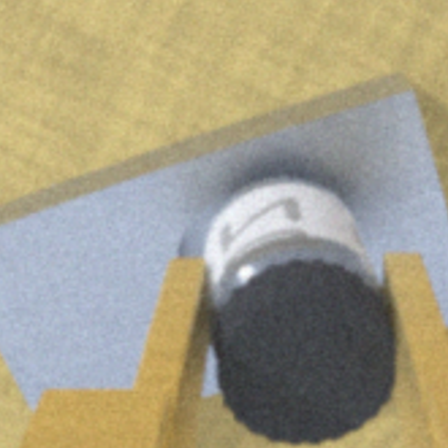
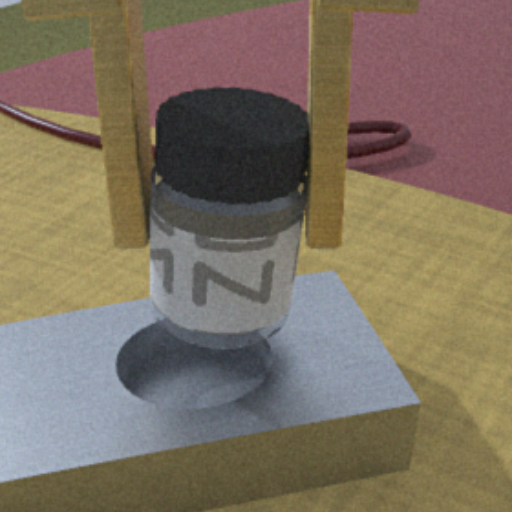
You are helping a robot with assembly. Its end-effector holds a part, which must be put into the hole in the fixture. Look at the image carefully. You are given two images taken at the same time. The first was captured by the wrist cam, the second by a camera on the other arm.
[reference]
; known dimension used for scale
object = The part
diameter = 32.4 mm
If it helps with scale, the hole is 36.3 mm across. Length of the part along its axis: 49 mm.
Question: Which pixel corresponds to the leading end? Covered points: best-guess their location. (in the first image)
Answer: (281, 244)
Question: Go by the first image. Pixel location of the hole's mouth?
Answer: (257, 266)
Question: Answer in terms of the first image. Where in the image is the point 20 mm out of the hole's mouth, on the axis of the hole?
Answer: (254, 306)
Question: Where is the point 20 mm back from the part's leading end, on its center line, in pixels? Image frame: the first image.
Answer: (291, 289)
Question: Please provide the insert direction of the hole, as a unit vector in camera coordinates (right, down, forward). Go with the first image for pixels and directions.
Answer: [-0.03, -0.45, 0.89]
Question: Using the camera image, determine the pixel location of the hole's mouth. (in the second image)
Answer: (193, 357)
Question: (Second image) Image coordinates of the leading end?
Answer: (219, 309)
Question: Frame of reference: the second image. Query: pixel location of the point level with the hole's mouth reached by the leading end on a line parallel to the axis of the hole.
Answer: (220, 336)
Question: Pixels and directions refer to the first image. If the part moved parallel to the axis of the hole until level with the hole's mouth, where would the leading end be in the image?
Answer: (281, 230)
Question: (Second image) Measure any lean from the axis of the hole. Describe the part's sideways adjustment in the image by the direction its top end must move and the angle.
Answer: Left, 5°
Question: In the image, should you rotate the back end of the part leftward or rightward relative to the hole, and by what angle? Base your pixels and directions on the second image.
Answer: Leftward, 5°
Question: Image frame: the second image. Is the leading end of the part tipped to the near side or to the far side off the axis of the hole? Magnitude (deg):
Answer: 4° to the far side
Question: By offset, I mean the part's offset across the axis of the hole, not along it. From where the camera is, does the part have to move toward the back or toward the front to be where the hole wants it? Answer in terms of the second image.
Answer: front
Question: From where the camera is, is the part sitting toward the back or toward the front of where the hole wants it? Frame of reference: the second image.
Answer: back
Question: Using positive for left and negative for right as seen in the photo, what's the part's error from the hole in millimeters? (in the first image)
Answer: -5.0 mm
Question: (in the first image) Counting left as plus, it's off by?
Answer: -5.0 mm
